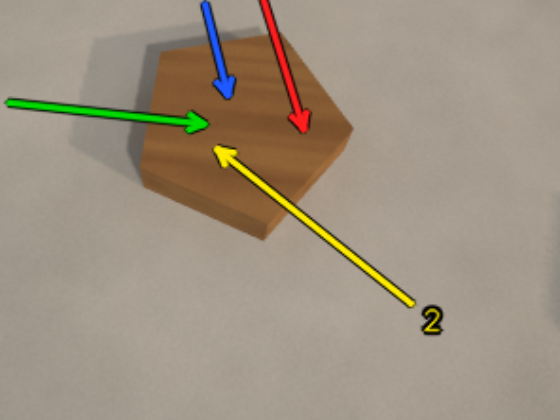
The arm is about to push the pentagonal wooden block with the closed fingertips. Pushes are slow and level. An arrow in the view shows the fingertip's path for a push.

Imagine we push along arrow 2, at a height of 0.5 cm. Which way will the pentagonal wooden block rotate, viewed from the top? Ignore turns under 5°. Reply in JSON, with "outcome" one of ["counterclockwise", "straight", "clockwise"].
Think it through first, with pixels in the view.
The push goes from (411, 303) to (217, 149).
In the view, it goes mostly left.
The center of mass is at (239, 127).
The push's line passes below the center of mass.
Pushing left, below the center of mass, turns it clockwise.
Answer: {"outcome": "clockwise"}
